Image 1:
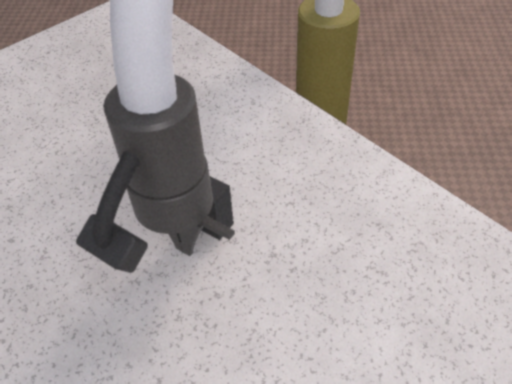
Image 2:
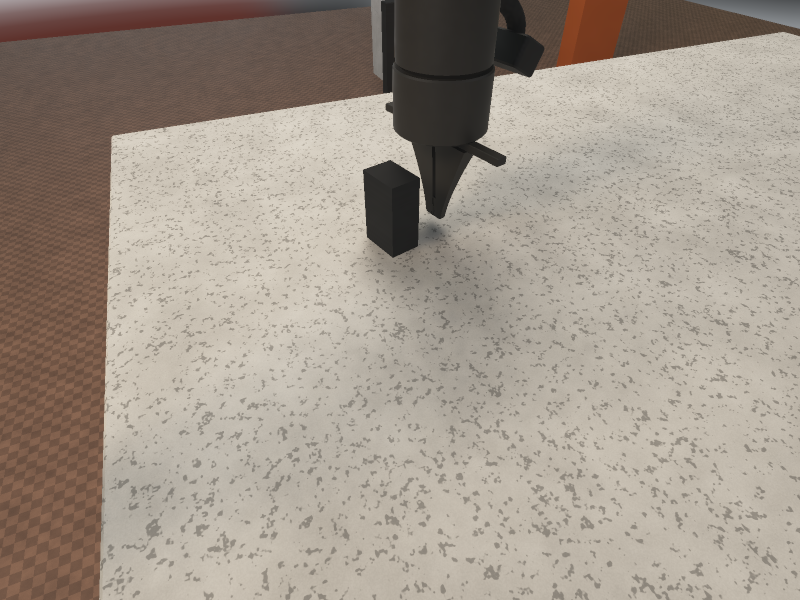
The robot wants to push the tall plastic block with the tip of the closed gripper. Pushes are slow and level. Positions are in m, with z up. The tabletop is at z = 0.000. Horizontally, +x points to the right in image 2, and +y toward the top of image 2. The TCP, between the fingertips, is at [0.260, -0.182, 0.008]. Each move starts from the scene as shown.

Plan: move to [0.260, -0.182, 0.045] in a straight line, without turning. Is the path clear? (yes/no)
yes

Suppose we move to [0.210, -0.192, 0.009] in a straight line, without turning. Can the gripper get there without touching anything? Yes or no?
No
